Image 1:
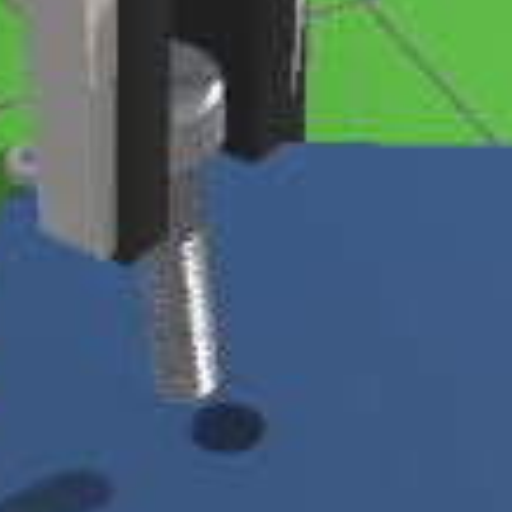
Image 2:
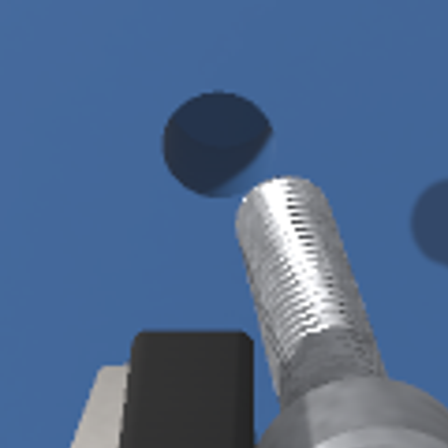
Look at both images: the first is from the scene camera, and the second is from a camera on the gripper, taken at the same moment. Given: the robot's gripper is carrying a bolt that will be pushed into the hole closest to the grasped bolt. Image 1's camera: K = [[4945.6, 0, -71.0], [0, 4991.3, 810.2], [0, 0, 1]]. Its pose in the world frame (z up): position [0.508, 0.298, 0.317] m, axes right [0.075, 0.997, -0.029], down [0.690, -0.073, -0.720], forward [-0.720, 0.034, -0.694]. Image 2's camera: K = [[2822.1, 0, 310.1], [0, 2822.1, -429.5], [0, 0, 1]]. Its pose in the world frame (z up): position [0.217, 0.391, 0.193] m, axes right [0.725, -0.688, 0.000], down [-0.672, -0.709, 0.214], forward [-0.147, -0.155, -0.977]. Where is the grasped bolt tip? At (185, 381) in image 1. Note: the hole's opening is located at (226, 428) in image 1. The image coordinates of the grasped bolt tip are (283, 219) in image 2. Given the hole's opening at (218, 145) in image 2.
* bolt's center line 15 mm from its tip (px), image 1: (173, 259)
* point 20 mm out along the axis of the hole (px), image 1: (229, 251)
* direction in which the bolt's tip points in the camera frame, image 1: [0.11, 0.64, 0.76]
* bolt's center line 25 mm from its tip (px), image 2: (344, 430)
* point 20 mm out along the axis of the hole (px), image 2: (207, 293)
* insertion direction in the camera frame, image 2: [0.00, -0.21, 0.98]
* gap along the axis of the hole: 7 mm
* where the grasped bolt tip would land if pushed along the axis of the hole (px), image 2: (284, 169)
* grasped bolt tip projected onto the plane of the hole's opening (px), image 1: (185, 444)

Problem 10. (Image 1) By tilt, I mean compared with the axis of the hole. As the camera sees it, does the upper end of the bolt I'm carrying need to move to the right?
Yes

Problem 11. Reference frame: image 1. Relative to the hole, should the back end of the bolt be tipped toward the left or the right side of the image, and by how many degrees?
Toward the right side, 5 degrees

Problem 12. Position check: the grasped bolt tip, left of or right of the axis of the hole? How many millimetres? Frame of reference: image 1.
left, 4 mm

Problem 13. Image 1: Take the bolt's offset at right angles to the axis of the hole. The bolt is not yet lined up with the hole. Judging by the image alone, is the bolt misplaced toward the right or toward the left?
Toward the left

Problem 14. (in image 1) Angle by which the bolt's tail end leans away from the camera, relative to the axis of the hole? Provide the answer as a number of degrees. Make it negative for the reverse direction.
-6

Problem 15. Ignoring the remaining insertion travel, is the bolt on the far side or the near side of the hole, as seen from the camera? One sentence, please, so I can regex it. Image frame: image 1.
It is on the near side.

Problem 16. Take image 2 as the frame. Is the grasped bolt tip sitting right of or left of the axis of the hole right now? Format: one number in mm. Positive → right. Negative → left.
+4
